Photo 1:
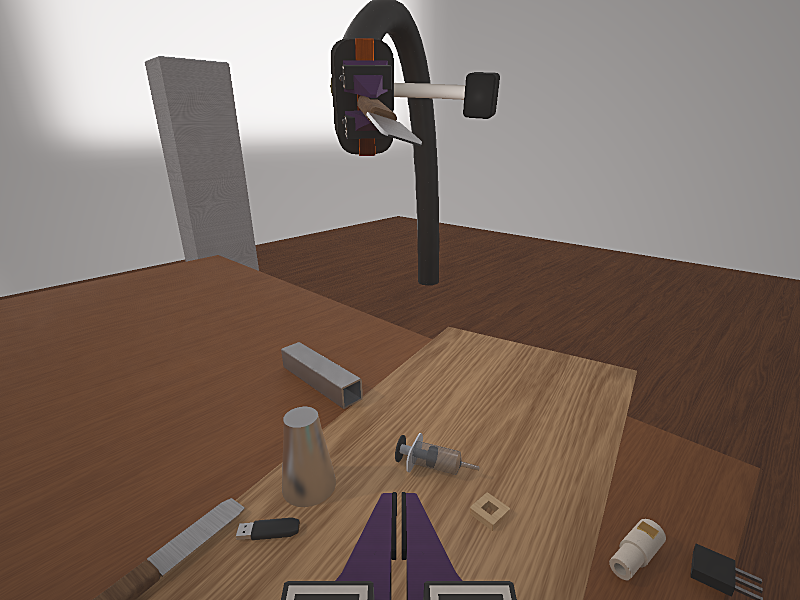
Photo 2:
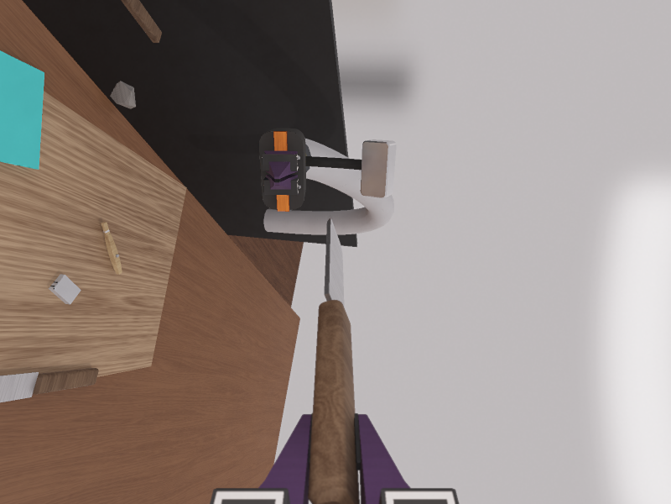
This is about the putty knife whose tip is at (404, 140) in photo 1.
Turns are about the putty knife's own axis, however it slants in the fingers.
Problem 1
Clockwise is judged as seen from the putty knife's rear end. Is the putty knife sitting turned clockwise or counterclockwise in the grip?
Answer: counterclockwise
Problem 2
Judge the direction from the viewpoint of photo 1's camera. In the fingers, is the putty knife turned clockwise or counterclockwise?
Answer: clockwise
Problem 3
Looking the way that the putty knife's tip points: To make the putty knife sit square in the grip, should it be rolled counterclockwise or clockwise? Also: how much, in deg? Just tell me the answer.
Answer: clockwise, 18 deg
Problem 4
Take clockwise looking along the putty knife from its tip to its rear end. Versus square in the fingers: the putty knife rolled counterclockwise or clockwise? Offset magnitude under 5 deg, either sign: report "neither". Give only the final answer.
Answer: clockwise
